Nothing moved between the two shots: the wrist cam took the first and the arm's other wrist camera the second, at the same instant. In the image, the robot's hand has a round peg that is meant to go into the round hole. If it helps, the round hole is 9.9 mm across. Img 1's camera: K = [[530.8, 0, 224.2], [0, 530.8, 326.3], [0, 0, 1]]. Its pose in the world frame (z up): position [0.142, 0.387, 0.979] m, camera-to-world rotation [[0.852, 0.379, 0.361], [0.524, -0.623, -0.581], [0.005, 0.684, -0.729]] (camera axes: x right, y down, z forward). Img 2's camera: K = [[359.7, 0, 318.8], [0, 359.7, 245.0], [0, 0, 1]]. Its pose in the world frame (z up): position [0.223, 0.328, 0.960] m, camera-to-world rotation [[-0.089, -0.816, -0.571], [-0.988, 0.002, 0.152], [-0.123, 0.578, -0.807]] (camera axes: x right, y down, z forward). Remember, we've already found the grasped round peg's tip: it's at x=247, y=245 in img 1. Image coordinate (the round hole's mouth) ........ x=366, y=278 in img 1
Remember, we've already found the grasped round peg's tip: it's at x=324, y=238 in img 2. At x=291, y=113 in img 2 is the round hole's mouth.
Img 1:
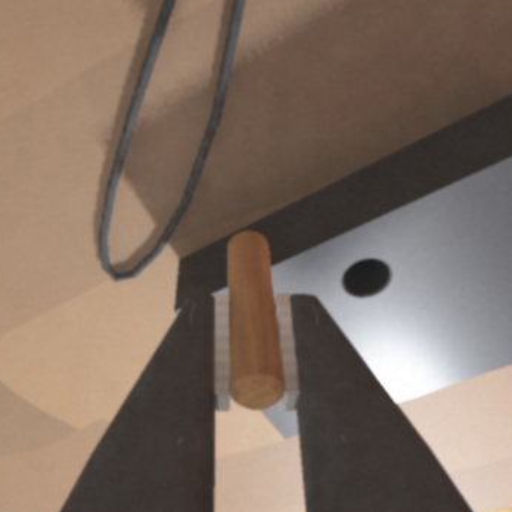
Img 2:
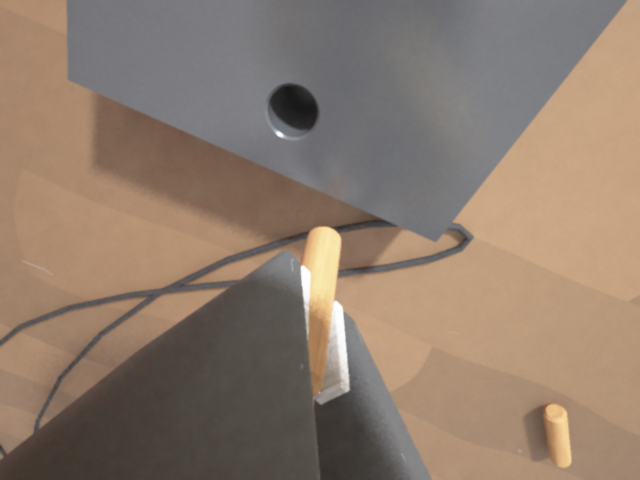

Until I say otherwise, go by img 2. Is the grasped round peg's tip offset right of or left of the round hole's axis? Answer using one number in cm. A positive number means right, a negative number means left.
1.5
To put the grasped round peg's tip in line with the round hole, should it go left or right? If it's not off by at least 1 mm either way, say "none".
Left
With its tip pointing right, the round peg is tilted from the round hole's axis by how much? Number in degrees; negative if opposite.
0
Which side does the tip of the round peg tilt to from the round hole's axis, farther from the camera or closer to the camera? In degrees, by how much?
0°
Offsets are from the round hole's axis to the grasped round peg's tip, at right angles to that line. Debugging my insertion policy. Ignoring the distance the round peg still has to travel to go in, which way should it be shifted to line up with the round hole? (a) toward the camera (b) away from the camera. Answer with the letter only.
a
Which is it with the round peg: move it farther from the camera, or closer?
Move it closer to the camera, 24 mm.
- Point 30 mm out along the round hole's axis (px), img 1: x=400, y=385
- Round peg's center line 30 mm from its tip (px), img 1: x=254, y=354
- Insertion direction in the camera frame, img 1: [0.00, -0.68, 0.73]
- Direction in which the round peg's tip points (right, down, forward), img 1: [0.00, -0.68, 0.73]
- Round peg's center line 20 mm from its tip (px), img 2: x=312, y=299
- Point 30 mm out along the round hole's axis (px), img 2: x=248, y=178
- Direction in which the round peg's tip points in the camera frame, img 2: [0.12, -0.58, 0.81]
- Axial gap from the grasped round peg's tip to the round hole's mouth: 0.3 cm
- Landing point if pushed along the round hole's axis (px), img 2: x=325, y=231
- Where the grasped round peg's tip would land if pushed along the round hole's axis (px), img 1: x=247, y=236
